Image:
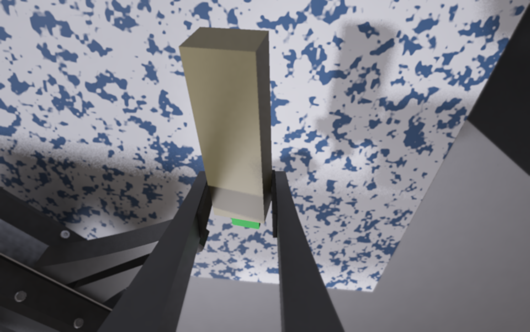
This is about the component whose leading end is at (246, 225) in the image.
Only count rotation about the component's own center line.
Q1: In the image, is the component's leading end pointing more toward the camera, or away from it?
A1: Away

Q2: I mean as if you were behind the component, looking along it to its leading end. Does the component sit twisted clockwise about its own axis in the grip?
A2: Yes

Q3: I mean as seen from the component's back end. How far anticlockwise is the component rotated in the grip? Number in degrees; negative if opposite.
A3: -14

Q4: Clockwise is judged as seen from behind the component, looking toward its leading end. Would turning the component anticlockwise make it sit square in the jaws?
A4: Yes

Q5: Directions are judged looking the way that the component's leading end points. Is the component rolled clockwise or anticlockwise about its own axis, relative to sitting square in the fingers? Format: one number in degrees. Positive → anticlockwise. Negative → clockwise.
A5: -14
